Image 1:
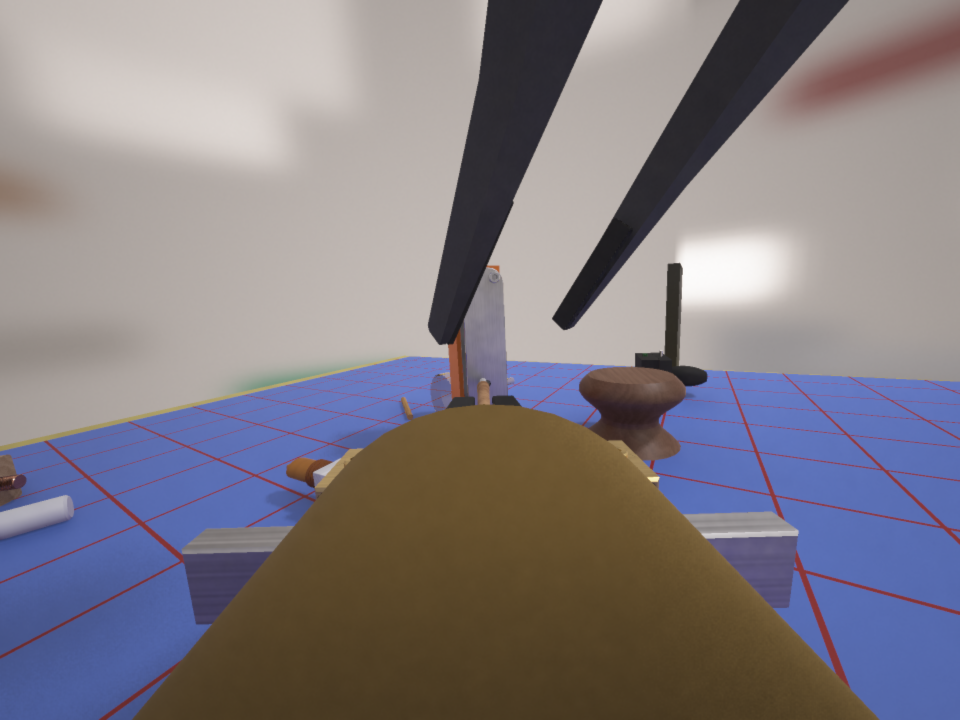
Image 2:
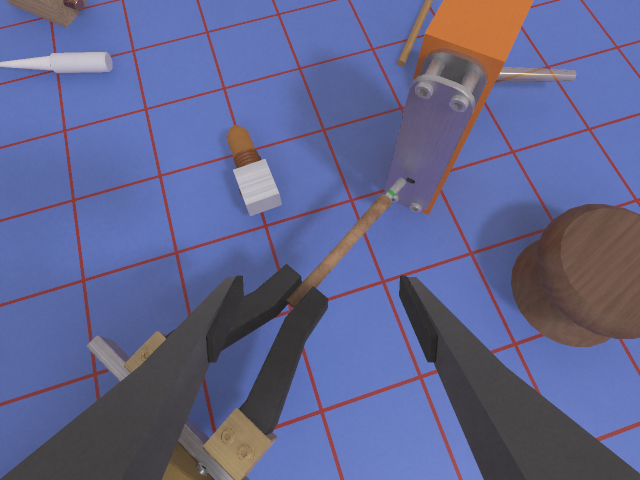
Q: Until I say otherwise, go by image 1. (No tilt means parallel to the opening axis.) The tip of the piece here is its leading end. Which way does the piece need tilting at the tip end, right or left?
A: Left

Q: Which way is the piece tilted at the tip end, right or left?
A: Right

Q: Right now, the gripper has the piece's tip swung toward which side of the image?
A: Right

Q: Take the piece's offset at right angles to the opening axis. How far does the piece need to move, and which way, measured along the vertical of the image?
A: 2.2 mm toward the bottom

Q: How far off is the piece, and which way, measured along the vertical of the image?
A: 2.2 mm toward the top

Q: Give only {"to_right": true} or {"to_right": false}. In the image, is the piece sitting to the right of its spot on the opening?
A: {"to_right": false}

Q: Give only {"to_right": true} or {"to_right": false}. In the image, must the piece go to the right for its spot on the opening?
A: {"to_right": true}

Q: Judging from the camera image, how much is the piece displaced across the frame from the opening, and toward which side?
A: 3.2 mm toward the left
